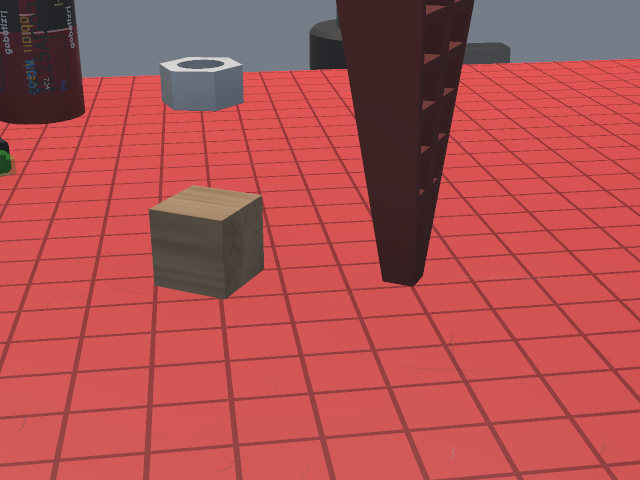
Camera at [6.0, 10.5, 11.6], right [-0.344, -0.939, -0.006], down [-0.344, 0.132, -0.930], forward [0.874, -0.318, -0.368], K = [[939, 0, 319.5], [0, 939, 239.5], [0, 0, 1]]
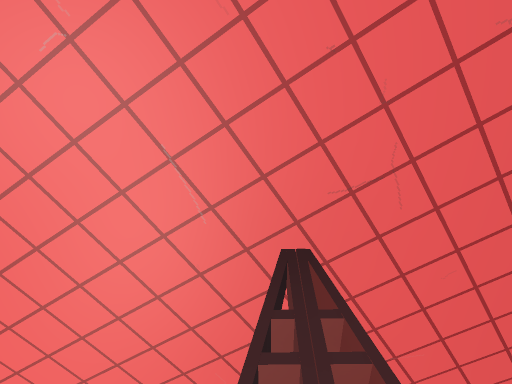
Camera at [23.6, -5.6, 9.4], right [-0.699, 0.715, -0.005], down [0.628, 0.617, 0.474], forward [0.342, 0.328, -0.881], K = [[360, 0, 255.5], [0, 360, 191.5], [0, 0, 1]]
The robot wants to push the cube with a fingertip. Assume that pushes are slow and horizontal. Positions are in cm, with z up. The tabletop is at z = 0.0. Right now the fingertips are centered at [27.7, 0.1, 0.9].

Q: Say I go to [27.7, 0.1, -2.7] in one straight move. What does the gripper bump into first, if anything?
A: The table
